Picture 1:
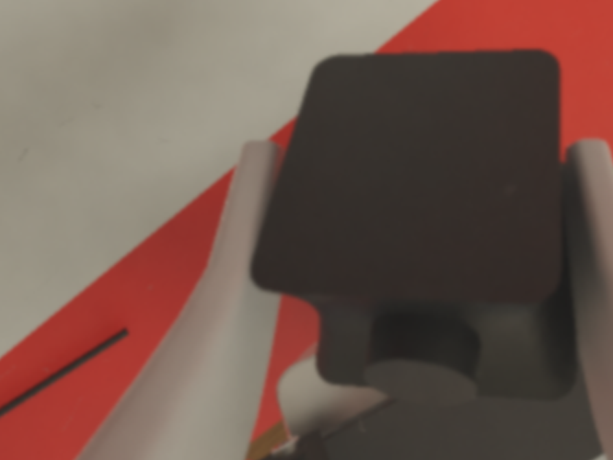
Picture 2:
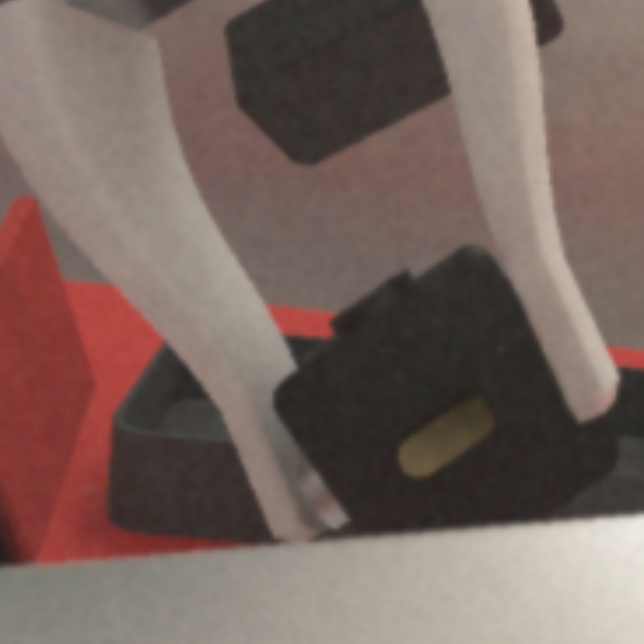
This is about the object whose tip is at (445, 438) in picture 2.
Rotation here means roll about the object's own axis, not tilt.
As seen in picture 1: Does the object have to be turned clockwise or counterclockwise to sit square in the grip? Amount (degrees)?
counterclockwise, 8 deg
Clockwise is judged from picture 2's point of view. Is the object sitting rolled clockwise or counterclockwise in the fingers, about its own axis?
counterclockwise
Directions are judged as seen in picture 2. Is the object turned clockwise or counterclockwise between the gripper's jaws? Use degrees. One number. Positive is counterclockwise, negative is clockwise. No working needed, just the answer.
8
